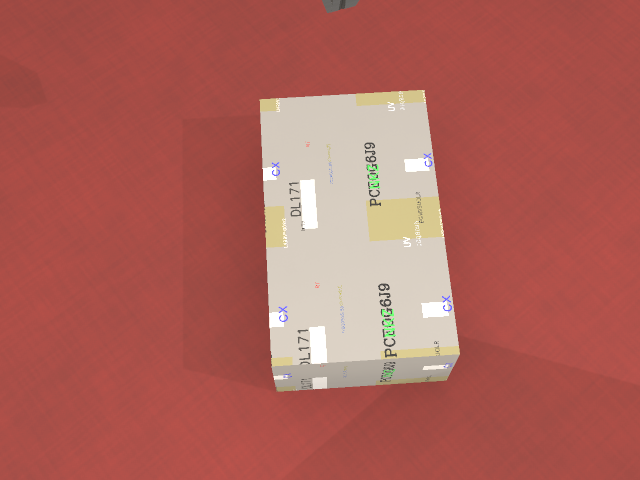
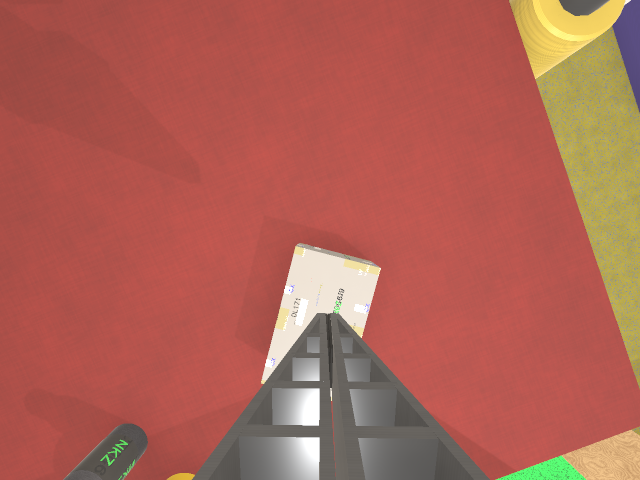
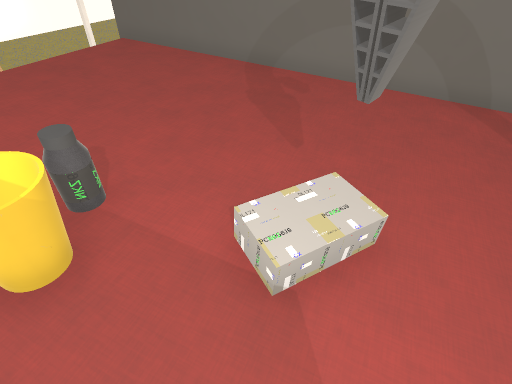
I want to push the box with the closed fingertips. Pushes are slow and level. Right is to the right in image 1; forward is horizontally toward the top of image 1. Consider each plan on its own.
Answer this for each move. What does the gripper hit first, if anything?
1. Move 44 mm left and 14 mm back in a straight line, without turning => Nothing
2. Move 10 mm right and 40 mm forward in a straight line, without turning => Nothing
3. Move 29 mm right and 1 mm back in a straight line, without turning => Nothing
